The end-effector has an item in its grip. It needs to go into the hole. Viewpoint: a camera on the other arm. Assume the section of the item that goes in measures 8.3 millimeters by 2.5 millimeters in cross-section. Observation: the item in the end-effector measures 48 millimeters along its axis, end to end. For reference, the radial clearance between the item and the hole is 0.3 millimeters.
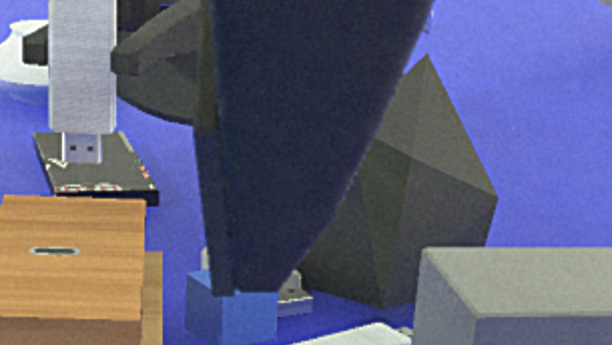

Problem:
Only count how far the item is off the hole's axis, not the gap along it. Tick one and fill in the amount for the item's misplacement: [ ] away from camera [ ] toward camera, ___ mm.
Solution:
Away from camera, 3 mm

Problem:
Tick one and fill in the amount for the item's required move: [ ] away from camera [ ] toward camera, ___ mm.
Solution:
Toward camera, 3 mm

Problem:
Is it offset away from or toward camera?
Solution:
Away

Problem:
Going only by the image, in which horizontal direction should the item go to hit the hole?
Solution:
Leftward
